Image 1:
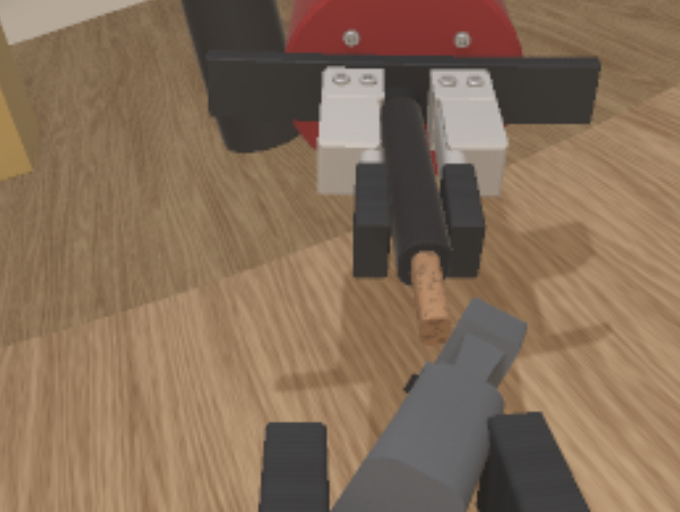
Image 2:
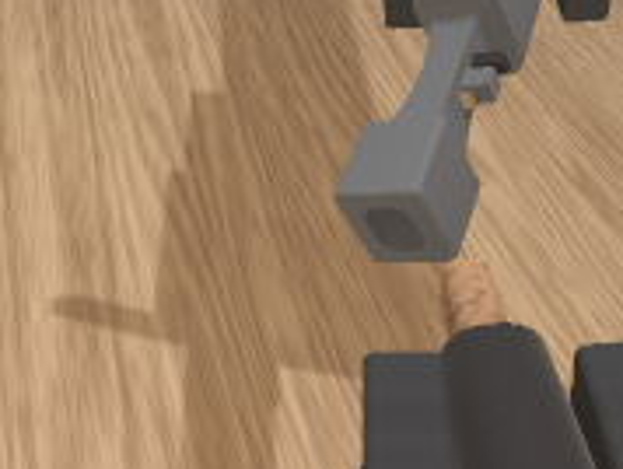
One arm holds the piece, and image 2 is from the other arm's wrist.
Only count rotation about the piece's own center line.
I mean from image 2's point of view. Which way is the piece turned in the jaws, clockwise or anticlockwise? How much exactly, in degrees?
Anticlockwise, 26°

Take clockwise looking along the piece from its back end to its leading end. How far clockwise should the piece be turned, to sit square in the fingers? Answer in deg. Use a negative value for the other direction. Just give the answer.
-26

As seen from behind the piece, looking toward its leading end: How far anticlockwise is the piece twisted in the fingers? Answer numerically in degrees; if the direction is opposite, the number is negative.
-26

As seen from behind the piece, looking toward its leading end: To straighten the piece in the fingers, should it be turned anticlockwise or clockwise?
Anticlockwise

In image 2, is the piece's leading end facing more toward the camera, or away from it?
Toward

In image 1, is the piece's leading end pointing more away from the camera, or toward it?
Away
